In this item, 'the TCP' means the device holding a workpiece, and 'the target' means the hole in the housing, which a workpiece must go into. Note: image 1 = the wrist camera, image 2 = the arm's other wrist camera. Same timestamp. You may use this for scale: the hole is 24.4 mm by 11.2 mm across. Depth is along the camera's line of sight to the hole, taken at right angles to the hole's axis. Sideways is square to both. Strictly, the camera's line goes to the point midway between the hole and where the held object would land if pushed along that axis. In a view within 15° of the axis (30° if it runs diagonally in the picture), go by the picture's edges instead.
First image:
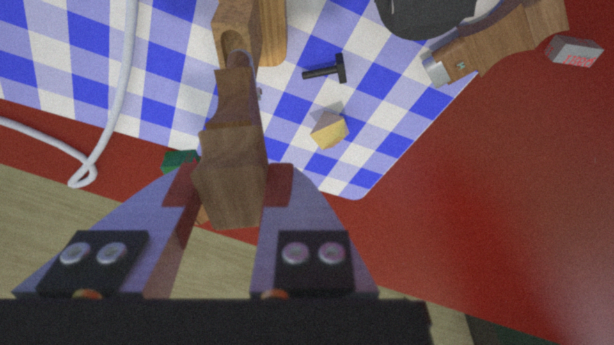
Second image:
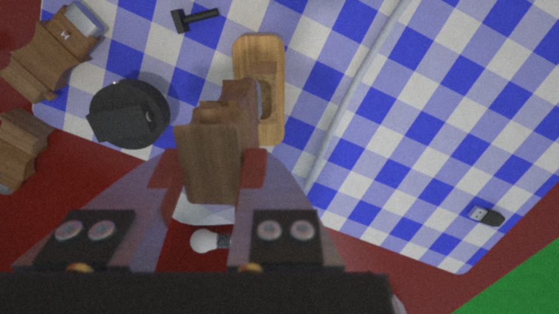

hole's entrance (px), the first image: (234, 54)
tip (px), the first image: (243, 71)
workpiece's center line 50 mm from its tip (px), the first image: (239, 141)
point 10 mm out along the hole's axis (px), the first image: (231, 65)
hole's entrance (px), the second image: (262, 100)
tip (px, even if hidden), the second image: (252, 99)
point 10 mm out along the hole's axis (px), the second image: (261, 105)
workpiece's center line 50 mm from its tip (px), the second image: (230, 134)
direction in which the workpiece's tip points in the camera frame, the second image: [0.10, -0.46, 0.88]
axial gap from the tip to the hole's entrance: 0.99 cm
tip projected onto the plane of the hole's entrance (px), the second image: (253, 94)
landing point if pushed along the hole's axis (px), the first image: (245, 60)

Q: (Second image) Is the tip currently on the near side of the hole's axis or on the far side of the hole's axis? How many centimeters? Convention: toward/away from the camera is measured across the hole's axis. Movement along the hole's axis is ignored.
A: near side, 0.20 cm

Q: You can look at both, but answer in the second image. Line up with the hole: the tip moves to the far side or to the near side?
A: far side

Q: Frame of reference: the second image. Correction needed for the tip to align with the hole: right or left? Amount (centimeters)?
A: right, 0.57 cm

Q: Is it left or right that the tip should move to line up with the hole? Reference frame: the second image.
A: right

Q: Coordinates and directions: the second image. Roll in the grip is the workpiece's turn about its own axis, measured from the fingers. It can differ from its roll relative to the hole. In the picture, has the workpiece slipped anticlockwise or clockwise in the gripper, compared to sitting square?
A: anticlockwise

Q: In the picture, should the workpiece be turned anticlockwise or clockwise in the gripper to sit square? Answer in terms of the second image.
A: clockwise

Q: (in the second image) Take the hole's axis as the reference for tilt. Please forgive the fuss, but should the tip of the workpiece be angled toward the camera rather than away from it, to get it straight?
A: No

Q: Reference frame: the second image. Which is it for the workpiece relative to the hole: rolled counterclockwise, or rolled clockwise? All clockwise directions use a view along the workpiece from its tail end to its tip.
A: counterclockwise

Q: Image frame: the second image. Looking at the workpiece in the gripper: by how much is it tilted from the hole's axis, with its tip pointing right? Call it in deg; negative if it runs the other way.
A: 5

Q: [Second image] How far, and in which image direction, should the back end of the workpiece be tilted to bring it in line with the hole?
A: 5° to the right
